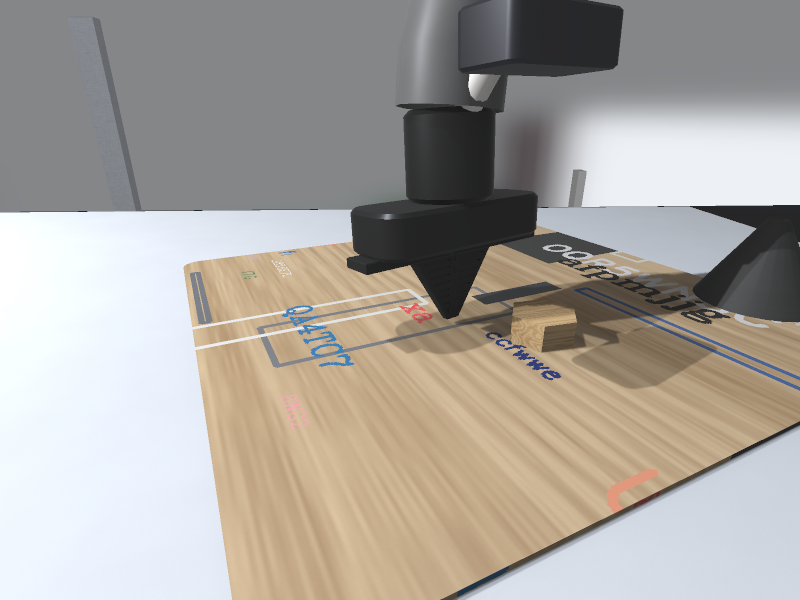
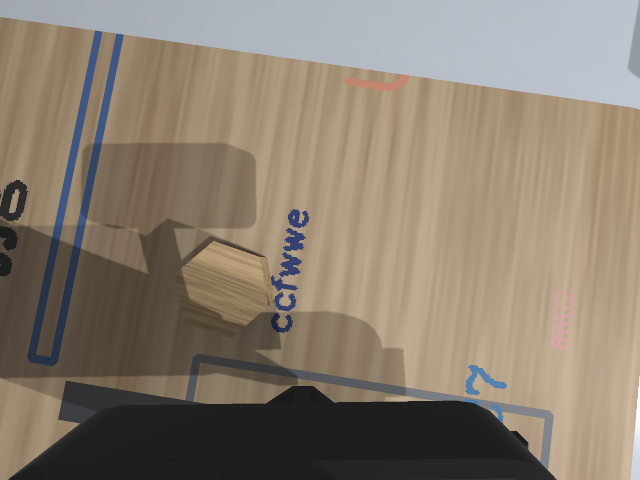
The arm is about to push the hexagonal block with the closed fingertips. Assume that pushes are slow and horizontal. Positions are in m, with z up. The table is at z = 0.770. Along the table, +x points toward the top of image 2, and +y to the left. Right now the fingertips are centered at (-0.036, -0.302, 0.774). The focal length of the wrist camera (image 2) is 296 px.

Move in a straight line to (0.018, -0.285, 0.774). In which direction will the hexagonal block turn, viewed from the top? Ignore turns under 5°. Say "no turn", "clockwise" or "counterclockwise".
counterclockwise
